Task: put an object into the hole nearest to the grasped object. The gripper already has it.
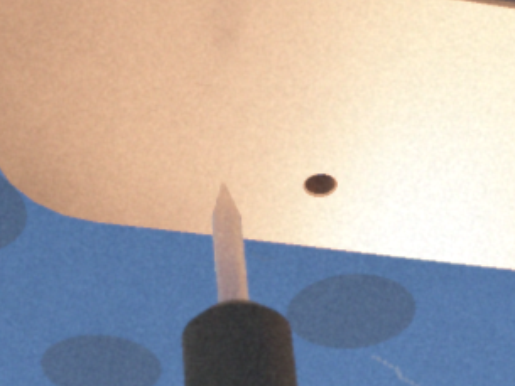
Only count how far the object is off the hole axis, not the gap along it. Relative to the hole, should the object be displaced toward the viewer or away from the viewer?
Away from the viewer
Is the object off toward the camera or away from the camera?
toward the camera
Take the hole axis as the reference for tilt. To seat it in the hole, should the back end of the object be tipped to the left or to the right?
left
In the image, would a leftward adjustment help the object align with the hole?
No
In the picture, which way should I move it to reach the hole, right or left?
right
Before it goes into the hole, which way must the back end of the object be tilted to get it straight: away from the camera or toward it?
The back end must be tilted 2° away from the camera.
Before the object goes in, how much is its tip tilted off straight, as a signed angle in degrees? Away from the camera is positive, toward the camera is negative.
+2°
